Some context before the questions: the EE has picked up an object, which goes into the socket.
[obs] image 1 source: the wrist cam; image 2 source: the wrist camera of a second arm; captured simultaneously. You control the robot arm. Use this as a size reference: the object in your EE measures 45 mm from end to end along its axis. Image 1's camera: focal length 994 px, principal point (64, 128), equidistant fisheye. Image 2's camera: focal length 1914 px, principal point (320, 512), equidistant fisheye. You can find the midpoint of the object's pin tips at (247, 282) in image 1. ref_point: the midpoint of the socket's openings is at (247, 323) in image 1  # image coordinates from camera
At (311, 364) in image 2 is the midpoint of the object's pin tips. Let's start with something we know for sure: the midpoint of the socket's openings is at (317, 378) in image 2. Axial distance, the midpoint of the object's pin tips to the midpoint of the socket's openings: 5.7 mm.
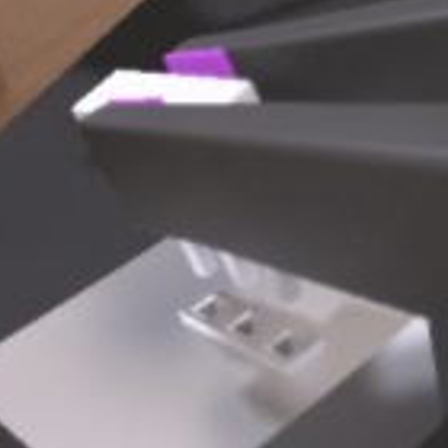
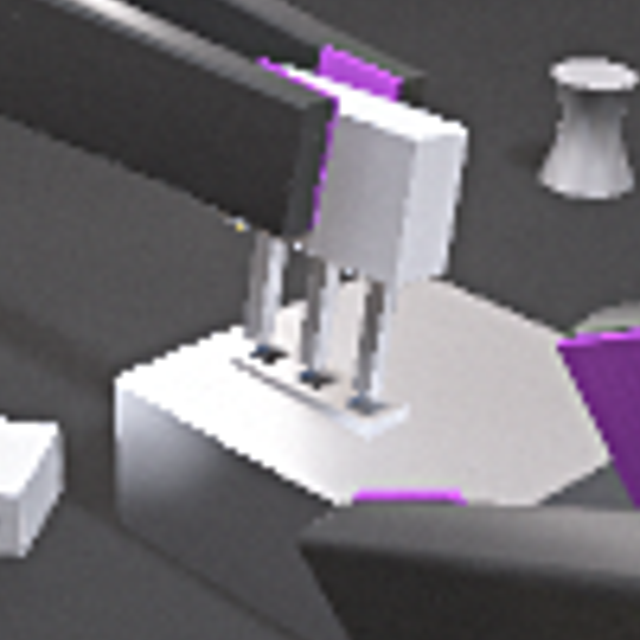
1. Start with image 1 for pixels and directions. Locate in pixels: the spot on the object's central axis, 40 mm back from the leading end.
(167, 120)
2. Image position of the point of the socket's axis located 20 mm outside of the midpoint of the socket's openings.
(222, 239)
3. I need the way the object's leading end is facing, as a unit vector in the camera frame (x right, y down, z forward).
[0.45, 0.80, 0.39]
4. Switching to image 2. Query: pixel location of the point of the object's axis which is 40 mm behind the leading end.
(345, 133)
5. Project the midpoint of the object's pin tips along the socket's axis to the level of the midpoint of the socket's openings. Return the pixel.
(310, 395)
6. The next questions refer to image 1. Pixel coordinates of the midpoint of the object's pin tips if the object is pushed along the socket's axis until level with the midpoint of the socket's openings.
(254, 305)
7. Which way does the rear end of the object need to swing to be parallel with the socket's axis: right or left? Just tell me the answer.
Right
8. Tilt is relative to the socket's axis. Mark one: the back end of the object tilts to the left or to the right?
left
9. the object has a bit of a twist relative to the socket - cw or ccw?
ccw
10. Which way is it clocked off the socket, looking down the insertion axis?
Counterclockwise
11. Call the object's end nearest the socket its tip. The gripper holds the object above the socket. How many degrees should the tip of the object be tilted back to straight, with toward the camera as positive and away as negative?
+4°
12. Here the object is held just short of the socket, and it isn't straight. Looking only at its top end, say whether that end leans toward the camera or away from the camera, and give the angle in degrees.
Toward the camera, 4°
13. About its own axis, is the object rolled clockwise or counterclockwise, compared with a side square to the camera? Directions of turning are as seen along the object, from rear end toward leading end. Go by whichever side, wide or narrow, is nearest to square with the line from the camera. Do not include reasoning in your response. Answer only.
Counterclockwise
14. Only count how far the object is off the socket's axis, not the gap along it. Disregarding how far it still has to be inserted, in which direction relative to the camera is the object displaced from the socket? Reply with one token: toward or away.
away
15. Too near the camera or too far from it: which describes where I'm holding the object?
Too far from it.
